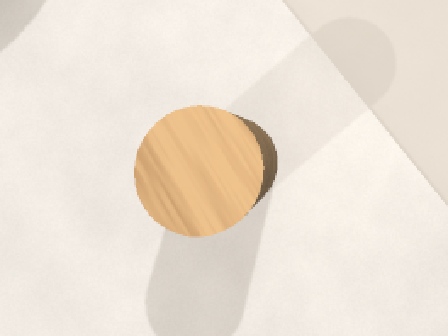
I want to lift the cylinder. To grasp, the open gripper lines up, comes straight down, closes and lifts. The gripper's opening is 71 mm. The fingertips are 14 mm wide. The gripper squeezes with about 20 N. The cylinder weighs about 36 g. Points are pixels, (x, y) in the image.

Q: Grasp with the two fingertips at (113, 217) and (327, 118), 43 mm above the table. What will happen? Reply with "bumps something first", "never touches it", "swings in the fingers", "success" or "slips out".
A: success
